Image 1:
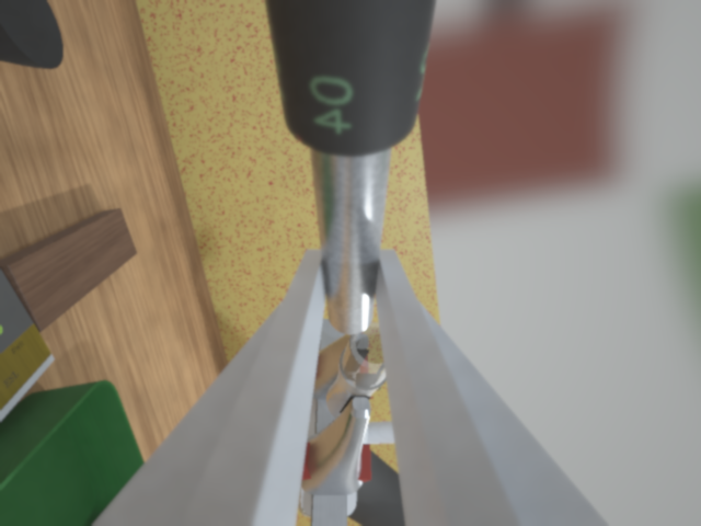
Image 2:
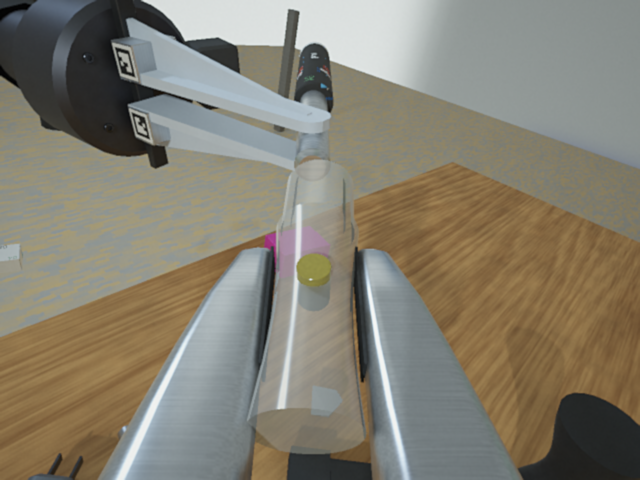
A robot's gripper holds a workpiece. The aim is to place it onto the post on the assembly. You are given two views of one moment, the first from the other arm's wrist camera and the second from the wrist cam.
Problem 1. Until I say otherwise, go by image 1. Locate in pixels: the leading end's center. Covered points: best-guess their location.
(374, 344)

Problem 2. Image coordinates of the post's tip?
(350, 316)

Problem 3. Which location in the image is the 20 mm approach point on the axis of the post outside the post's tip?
(350, 342)

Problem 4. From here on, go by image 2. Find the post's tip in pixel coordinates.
(312, 167)

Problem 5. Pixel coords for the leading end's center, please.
(320, 186)

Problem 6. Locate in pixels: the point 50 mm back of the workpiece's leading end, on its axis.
(310, 343)

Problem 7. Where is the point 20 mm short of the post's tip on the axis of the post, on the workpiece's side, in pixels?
(311, 196)

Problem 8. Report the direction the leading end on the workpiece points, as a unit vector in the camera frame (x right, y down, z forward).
[0.04, -0.71, 0.70]

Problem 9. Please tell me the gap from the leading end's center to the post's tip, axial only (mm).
29.1 mm

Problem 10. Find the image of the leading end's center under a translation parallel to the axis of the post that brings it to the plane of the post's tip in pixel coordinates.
(320, 144)

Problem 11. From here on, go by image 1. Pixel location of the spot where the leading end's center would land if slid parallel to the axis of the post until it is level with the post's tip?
(380, 308)

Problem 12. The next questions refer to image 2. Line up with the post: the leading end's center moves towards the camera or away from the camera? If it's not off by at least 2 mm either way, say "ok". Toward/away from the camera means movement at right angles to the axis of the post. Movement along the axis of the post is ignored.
Away

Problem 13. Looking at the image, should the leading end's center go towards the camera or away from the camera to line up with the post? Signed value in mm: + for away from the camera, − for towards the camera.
8.8

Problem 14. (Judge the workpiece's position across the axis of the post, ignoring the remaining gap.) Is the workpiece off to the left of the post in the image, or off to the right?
It's off to the right.

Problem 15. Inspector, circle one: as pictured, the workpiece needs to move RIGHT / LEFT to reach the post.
Left

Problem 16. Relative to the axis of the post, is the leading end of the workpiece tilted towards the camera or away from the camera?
Towards

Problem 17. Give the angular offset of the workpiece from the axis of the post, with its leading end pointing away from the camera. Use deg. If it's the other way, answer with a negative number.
-9
